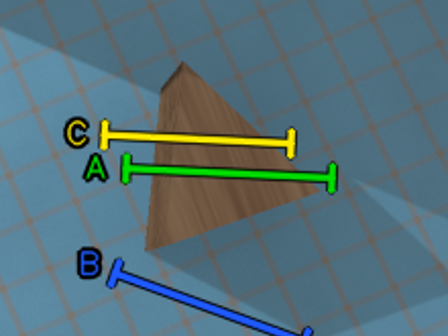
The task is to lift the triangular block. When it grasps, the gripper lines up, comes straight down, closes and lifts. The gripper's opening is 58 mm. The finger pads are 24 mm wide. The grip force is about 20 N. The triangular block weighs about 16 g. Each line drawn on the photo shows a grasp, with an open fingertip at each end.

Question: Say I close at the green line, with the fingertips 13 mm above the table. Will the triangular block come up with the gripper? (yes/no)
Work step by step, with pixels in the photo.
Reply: Open fingertips: [126, 168] and [332, 178]
Way in: clear.
The fingers overlap it by 14 mm from their tips.
Width at the pads: 39 mm
Once gripped, the pads press on it head-on.
Weight: about 16 g
Center of mass: [208, 173], 4 mm horizontally from the middle of where it's gripped
The pads can hold that.
Answer: yes
